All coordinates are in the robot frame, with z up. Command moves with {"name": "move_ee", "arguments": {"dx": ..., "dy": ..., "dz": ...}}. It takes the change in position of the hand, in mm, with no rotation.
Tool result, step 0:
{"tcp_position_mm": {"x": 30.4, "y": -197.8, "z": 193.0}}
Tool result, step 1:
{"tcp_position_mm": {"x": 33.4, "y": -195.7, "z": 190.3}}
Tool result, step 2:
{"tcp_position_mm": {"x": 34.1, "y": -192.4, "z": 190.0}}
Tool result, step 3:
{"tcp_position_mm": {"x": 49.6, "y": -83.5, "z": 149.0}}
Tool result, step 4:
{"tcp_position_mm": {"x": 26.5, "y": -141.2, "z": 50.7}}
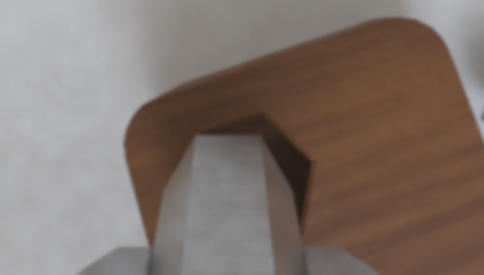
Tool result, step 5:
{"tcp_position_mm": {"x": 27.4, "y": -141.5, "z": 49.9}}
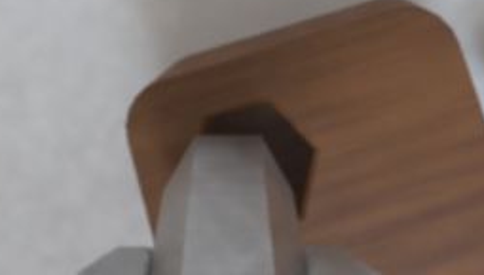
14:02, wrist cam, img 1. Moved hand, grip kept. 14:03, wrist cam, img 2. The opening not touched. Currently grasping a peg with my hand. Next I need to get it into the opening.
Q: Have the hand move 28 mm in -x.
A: {"name": "move_ee", "arguments": {"dx": -28.0, "dy": 0.0, "dz": 0.0}}
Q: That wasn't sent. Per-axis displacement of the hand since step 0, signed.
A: {"x": -3.0, "y": 56.3, "z": -143.1}
